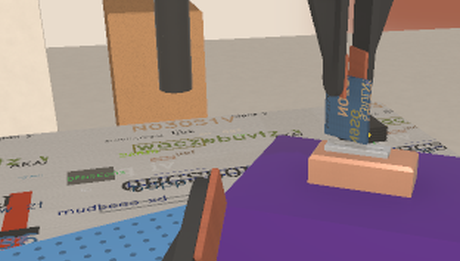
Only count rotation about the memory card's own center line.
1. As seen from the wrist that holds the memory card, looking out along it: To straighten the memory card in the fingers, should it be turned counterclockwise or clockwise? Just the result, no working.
Clockwise
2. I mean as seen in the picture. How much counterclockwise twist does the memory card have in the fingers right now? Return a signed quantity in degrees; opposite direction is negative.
28
